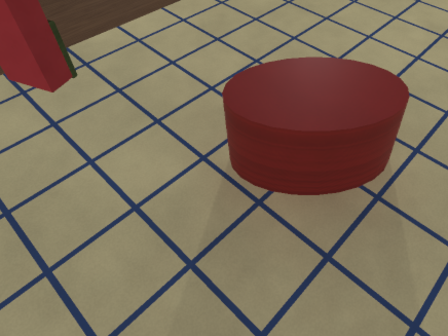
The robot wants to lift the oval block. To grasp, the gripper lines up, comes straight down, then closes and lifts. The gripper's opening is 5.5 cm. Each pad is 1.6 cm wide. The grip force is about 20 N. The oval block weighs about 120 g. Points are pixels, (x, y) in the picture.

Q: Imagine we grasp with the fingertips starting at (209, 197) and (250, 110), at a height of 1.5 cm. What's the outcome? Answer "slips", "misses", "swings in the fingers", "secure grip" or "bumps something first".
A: bumps something first
